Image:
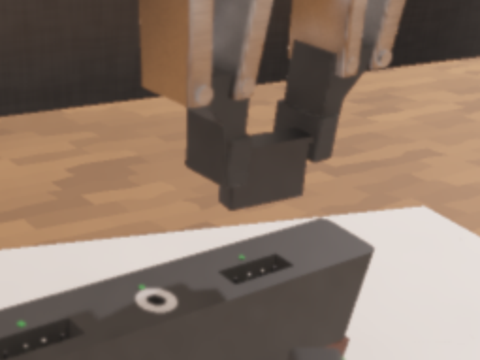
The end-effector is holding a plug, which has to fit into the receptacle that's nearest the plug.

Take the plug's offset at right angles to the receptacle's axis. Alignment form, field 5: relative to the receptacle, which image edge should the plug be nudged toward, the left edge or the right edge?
Right edge
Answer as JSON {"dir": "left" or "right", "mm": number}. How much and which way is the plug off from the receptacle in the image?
{"dir": "left", "mm": 3.9}
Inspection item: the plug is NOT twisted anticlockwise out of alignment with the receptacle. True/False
True
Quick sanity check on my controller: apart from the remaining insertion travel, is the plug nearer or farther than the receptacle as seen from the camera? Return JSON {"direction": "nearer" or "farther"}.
{"direction": "farther"}
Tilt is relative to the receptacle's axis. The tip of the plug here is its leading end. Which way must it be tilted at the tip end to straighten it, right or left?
left
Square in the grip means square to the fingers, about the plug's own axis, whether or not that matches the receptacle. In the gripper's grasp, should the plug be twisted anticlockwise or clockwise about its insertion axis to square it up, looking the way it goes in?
Anticlockwise
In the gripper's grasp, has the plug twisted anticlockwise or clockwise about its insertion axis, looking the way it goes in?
Clockwise
